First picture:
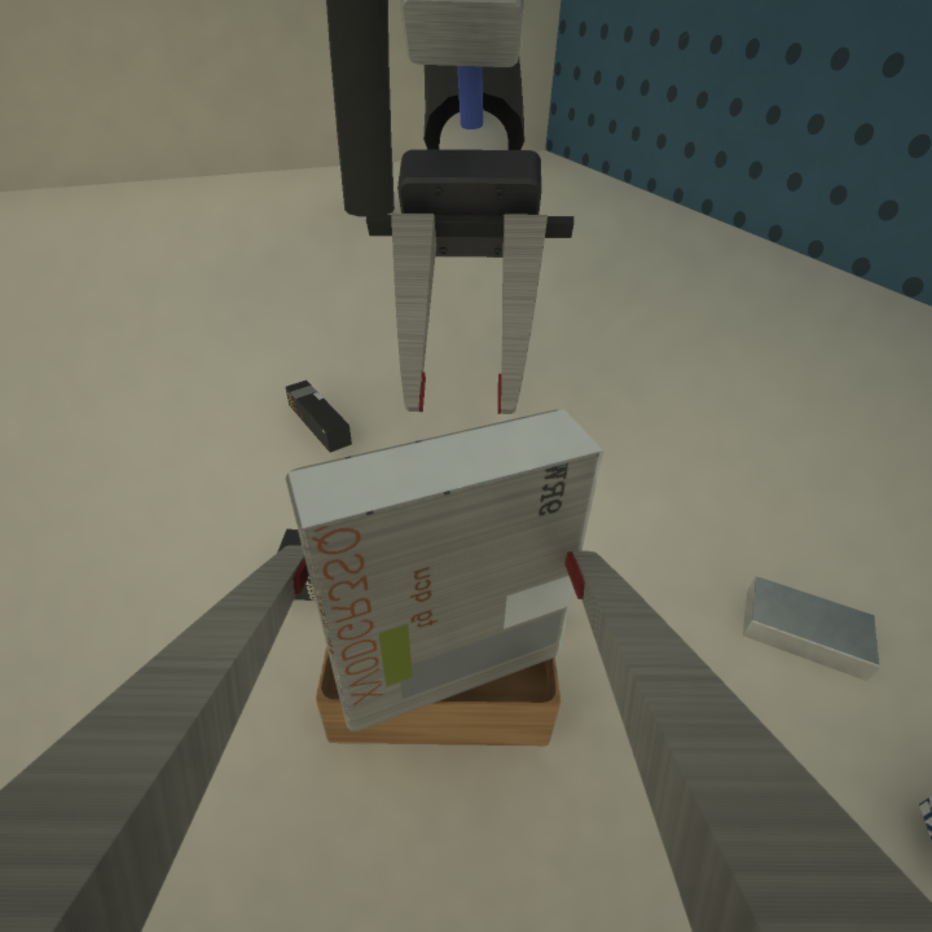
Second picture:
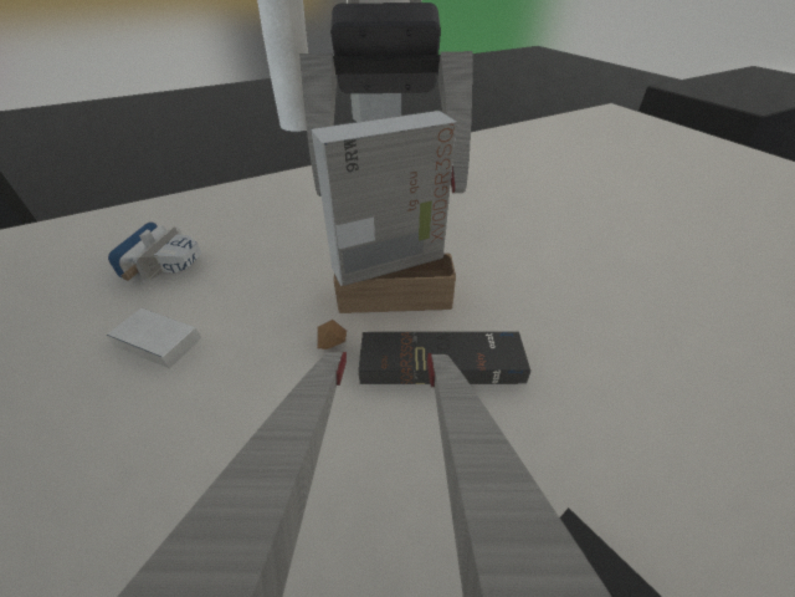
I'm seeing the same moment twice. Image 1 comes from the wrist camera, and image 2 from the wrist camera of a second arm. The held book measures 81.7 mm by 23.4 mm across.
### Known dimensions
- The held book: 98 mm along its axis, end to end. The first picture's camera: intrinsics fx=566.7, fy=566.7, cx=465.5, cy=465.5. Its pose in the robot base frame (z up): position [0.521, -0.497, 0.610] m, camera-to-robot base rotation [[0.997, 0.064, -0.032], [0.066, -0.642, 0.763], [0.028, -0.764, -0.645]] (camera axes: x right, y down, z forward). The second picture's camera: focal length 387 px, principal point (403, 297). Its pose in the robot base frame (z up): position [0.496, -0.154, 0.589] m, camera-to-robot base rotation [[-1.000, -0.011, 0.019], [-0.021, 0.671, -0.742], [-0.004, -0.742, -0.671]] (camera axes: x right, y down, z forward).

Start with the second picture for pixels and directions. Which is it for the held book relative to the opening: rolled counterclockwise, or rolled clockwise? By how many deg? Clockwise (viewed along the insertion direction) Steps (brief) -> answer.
Across its bottom, its midline runs from (336, 276) to (437, 249)
Matched to the opening, that would run from (334, 263) to (444, 261)
So it's rolled about 22° counterclockwise
Final answer: counterclockwise, 22 degrees
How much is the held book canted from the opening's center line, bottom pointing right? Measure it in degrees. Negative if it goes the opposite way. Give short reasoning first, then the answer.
Bottom at (389, 262)
50 mm back along its center line: (388, 201)
If it were straight, that would be at (387, 201)
The difference has a component of 1.0 px right
At about 1.53 px/mm, that's 1.0 / 1.53 = 0.7 mm
Its upper end leans asin(0.7 / 50) = 1° that way, so its bottom points left
Final answer: -1
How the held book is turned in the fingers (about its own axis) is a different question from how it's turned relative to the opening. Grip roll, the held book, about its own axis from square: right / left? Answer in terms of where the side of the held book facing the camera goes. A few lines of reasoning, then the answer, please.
Across its bottom, its midline runs from (336, 276) to (437, 249)
Square in the fingers, that would run from (334, 263) to (444, 261)
So it's rolled about 22° right
Final answer: right
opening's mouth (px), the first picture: (440, 665)
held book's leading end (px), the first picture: (449, 665)
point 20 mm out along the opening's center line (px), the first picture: (439, 635)
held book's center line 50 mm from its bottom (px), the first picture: (449, 579)
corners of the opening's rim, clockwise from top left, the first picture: (332, 632), (549, 635), (558, 702), (318, 699)
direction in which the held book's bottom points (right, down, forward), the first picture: [-0.02, 0.77, 0.64]
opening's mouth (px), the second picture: (394, 266)
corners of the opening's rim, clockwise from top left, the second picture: (337, 257), (449, 253), (454, 276), (334, 280)
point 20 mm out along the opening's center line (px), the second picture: (393, 244)
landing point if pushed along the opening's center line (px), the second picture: (389, 265)
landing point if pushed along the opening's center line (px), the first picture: (449, 669)
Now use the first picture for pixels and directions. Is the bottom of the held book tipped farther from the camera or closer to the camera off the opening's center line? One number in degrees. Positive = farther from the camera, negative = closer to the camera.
-1
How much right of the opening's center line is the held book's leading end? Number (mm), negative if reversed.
3.7
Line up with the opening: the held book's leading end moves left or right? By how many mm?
left, 3.7 mm
